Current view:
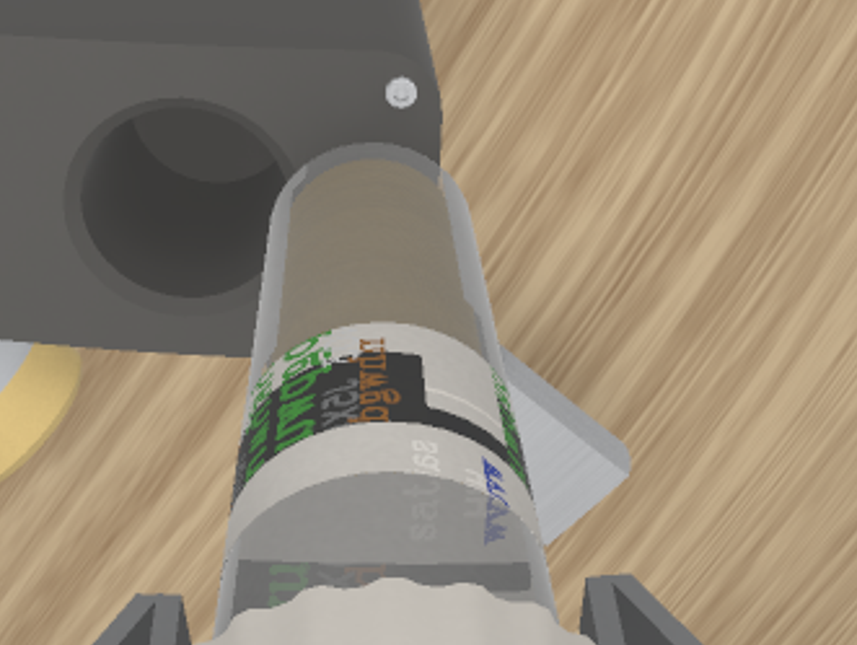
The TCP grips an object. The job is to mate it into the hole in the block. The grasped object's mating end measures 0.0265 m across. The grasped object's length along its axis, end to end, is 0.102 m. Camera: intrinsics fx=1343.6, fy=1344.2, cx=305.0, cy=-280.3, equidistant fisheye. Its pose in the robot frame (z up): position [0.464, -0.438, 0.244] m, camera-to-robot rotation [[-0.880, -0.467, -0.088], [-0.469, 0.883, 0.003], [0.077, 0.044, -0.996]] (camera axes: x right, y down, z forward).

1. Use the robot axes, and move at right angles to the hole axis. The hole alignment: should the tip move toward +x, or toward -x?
+x
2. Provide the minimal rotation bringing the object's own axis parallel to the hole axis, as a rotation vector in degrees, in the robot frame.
[0, 0, 0]
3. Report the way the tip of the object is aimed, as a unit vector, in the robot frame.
[-0.09, -0.05, -0.99]
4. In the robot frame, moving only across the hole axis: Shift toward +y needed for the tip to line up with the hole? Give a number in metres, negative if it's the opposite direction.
0.0102
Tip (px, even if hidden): (370, 232)
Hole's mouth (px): (182, 211)
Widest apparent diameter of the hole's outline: 213 px
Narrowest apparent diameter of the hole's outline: 189 px
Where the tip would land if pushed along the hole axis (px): (370, 225)
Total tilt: 0°
